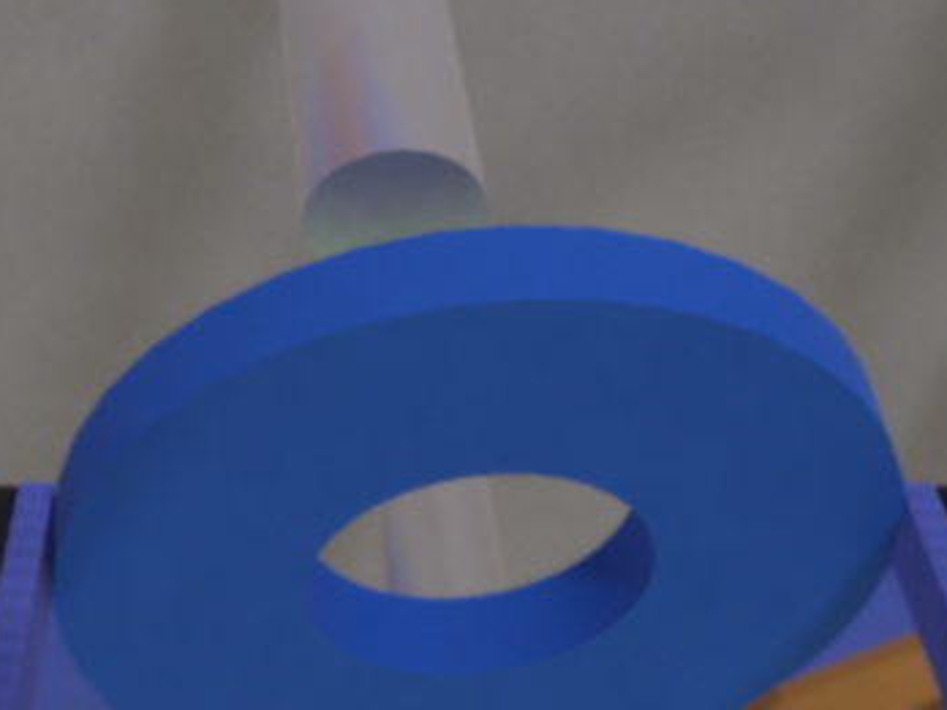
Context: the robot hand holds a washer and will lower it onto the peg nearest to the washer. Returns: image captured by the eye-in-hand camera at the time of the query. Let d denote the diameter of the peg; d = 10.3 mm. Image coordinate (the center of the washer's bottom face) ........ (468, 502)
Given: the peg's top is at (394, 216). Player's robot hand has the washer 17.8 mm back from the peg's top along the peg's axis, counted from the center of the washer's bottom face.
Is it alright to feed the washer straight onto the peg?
Yes. It's lined up and straight, so push it straight on.
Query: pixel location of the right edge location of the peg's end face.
(486, 202)
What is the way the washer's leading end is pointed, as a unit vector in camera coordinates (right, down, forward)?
[-0.09, -0.67, 0.74]
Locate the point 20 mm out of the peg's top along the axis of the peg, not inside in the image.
(440, 524)
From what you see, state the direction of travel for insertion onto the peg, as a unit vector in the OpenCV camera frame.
[-0.08, -0.67, 0.74]
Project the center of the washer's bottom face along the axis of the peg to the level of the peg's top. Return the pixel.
(425, 235)
